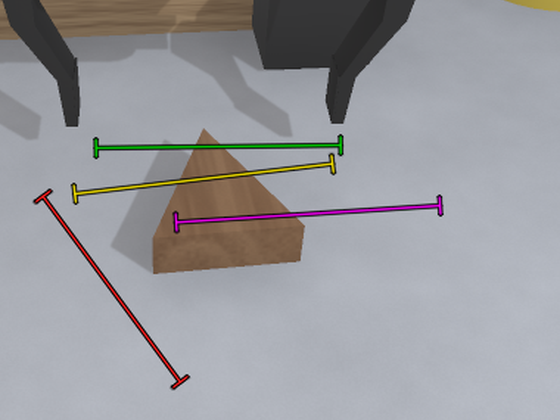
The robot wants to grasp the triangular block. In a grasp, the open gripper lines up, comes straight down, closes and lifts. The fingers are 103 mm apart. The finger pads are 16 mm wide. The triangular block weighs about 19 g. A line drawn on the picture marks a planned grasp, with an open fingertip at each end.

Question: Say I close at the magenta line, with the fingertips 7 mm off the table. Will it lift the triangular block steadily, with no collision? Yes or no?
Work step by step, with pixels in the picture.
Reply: Open fingertips: (176, 222) and (440, 205)
Way in: a finger hits the triangular block at (178, 213).
Answer: No
